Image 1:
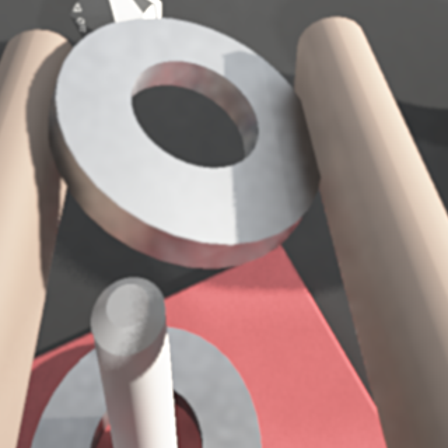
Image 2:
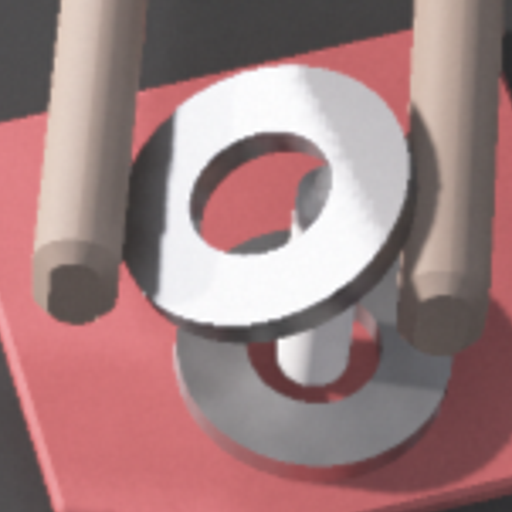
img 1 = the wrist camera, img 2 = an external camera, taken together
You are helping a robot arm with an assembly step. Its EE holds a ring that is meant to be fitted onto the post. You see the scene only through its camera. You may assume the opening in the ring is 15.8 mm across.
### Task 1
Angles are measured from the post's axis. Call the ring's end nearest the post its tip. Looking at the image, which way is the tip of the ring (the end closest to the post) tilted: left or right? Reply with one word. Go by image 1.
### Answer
left
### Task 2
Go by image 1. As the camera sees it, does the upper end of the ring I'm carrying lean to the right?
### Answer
Yes
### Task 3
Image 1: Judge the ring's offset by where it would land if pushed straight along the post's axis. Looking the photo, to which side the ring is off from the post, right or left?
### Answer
Right
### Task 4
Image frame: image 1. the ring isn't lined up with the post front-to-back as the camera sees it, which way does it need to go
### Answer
forward, toward the camera
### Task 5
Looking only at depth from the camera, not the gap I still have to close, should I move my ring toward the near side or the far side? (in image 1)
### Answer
Toward the near side.
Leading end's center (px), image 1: [183, 134]
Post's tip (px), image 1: [127, 305]
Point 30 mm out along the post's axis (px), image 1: [101, 101]
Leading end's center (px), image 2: [272, 214]
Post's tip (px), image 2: [335, 186]
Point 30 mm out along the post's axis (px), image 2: [355, 32]
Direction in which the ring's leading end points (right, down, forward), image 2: [0.41, 0.51, 0.75]
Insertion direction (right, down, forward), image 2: [0.05, 0.50, 0.87]
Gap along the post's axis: 12.6 mm
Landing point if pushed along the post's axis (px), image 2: [266, 275]
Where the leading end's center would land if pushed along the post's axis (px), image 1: [186, 204]
